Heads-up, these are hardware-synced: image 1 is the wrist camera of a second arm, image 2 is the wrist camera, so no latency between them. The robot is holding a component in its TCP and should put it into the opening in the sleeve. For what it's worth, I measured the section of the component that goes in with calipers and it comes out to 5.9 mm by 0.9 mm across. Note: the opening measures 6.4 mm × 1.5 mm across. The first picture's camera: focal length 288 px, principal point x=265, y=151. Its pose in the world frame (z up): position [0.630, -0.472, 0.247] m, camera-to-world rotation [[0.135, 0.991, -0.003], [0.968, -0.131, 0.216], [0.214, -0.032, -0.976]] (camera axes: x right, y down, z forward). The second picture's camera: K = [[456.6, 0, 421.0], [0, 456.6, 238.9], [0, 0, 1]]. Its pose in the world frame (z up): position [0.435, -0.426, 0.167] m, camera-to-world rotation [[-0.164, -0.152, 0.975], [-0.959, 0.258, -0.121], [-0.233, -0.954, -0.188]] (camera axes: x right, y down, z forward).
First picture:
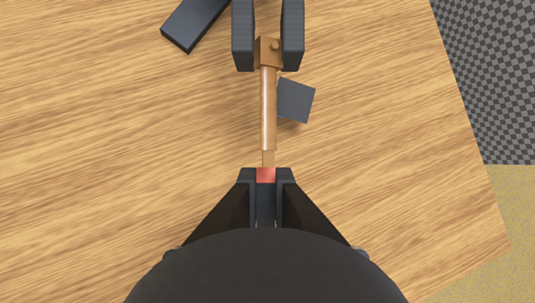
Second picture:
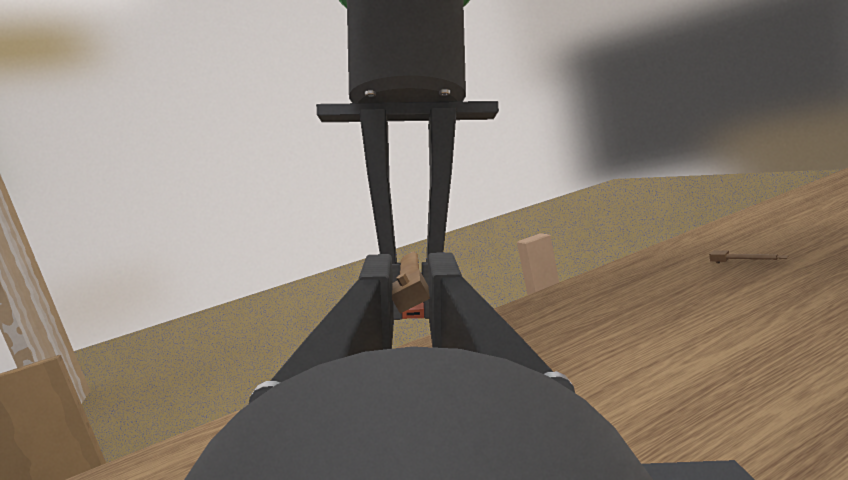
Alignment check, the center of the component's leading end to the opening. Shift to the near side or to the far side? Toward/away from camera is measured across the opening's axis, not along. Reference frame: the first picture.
Far side
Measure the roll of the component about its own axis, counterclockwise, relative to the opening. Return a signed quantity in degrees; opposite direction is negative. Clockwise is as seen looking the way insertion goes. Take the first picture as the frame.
+27
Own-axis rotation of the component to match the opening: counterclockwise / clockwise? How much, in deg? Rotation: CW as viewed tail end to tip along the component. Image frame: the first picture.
Clockwise, 27°
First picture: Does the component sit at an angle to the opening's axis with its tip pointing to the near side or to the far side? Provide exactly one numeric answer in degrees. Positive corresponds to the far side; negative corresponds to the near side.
0
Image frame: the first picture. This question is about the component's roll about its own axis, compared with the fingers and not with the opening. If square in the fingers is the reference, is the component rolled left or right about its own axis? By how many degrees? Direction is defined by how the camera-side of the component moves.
Right, 27°
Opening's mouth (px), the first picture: x=265, y=167
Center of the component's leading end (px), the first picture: x=268, y=166
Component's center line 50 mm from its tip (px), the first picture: x=268, y=55
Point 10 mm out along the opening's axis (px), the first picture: x=265, y=148
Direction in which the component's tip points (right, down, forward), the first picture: [0.00, 1.00, -0.06]
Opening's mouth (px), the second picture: x=413, y=313
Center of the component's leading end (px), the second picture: x=409, y=254
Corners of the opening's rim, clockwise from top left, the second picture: x=406, y=312, x=420, y=312, x=420, y=315, x=406, y=315
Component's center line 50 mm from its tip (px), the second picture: x=409, y=290
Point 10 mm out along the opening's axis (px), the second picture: x=413, y=322
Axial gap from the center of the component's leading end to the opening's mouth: 0.2 mm
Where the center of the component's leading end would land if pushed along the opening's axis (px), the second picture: x=409, y=254
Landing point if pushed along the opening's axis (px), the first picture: x=268, y=166
